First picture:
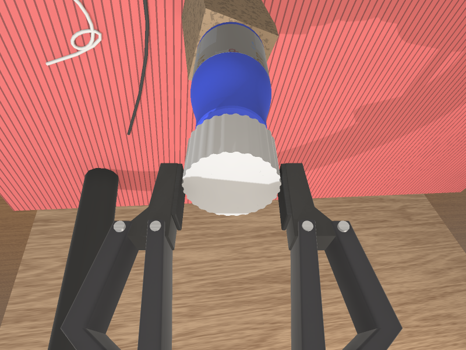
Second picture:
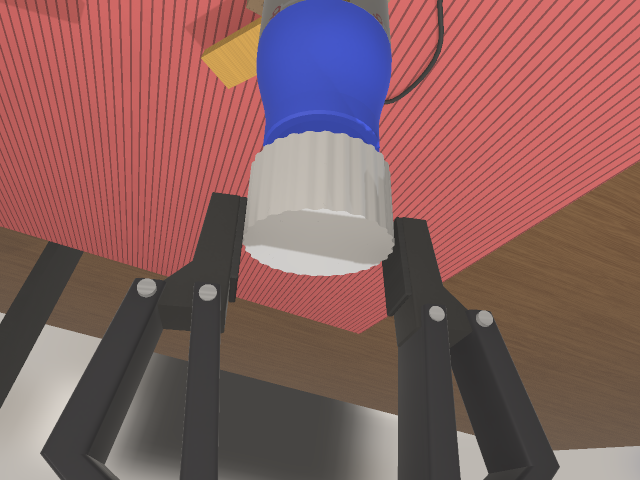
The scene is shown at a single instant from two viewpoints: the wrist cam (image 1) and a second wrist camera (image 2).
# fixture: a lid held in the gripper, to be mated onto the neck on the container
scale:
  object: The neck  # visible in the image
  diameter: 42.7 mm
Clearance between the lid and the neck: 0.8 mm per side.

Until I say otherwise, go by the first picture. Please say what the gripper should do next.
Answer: It's lined up and straight, so push it straight on.
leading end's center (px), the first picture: (231, 150)
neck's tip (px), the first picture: (231, 137)
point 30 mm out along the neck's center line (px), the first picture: (231, 175)
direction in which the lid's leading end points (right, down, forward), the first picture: [0.00, -0.76, 0.65]
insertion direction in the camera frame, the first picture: [0.00, -0.76, 0.65]
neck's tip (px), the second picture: (321, 154)
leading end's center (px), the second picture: (320, 177)
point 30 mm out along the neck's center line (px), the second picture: (318, 225)
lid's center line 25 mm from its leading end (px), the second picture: (318, 240)
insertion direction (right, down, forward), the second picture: [0.03, -0.89, 0.46]
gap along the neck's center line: 11 mm
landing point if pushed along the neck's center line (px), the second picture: (321, 153)
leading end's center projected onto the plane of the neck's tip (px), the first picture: (231, 137)
